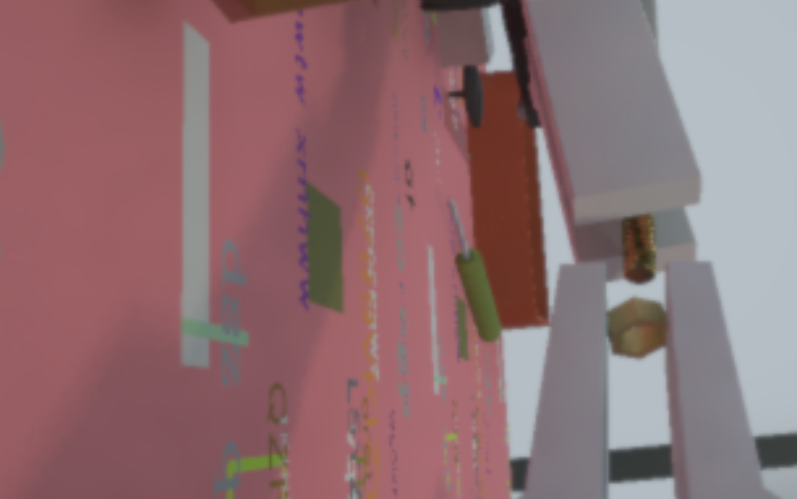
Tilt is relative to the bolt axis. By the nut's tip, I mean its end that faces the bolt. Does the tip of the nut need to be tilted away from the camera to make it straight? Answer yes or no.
no

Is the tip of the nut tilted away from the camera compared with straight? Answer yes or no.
yes

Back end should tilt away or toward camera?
away

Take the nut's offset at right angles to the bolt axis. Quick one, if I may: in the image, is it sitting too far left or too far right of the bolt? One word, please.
left

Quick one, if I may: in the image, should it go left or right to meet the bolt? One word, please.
right

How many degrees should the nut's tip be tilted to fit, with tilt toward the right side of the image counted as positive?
10°

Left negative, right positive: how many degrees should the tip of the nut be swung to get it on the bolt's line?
10°

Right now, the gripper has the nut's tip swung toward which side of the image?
Left
